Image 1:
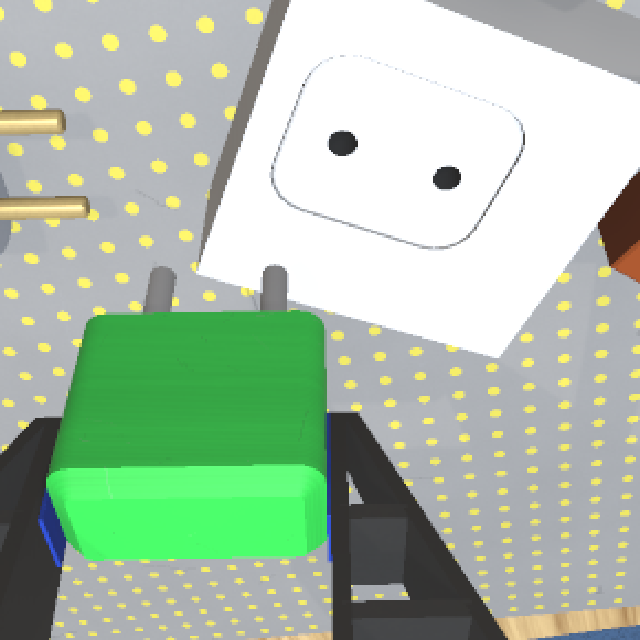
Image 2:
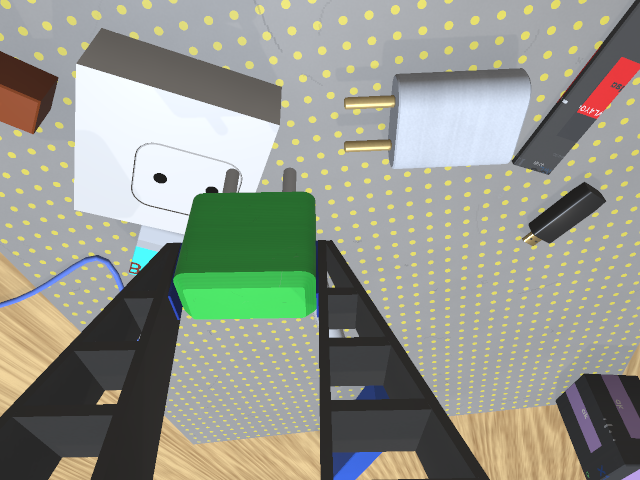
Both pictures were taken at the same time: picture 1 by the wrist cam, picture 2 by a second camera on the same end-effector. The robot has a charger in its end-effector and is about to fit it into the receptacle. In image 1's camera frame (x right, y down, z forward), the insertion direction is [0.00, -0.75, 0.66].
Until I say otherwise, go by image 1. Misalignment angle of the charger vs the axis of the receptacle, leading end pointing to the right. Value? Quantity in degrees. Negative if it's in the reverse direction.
-1

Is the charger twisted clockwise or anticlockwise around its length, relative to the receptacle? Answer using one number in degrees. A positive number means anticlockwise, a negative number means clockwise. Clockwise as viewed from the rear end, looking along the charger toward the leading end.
21

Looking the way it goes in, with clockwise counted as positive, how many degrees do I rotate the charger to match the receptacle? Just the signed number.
+21

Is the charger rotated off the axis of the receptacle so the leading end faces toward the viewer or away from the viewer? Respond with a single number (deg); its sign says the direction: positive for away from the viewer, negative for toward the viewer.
2

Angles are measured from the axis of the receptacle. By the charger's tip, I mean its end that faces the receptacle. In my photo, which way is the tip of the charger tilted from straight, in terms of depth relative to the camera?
Away from the camera

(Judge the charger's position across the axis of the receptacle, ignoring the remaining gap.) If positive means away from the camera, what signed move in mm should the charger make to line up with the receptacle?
-16.2 mm

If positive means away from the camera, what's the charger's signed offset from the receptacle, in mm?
+16.2 mm

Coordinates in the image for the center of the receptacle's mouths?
[395, 161]

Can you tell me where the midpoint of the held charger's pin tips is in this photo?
[219, 273]

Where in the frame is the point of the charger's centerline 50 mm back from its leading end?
[192, 511]

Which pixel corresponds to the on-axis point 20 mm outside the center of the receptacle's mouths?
[400, 236]

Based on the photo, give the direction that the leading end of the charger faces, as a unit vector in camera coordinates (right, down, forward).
[-0.01, -0.73, 0.68]

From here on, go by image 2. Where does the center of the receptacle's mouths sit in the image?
[186, 184]

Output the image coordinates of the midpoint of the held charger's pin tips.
[261, 172]

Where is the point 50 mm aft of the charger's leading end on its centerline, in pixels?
[247, 294]

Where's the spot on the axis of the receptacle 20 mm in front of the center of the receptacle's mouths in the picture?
[176, 222]

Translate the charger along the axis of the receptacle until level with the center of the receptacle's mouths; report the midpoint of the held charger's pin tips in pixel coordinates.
[263, 151]

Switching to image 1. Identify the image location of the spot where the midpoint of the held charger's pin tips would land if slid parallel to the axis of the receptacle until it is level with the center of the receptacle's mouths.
[225, 229]
